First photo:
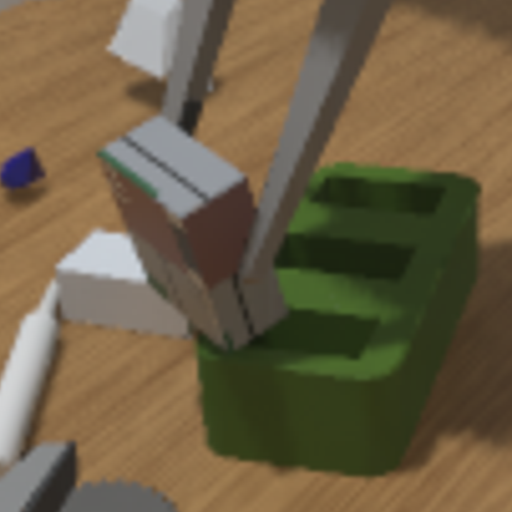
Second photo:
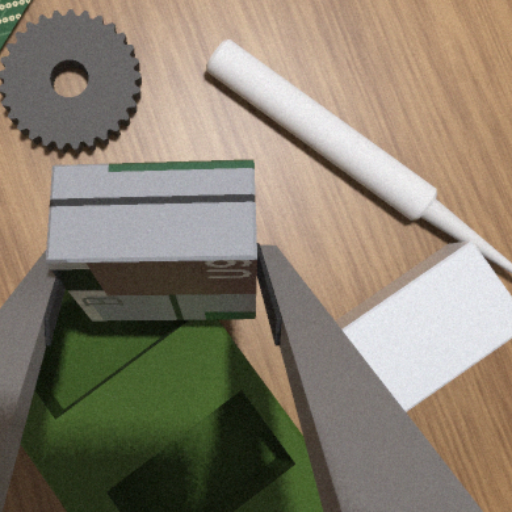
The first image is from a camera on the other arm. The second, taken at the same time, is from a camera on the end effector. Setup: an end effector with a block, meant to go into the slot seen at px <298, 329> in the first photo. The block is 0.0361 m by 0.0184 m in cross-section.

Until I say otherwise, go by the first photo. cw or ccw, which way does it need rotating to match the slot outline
ccw
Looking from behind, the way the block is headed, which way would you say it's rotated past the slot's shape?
Clockwise.
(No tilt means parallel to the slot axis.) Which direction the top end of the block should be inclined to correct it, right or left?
It should be inclined to the right.
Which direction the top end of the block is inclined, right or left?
It is inclined to the left.
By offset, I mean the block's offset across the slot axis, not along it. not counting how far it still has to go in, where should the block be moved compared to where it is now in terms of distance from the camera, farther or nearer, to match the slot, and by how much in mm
nearer, 8.4 mm
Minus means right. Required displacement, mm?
-19.4 mm
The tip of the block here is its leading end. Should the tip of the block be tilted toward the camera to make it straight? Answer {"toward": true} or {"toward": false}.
{"toward": true}
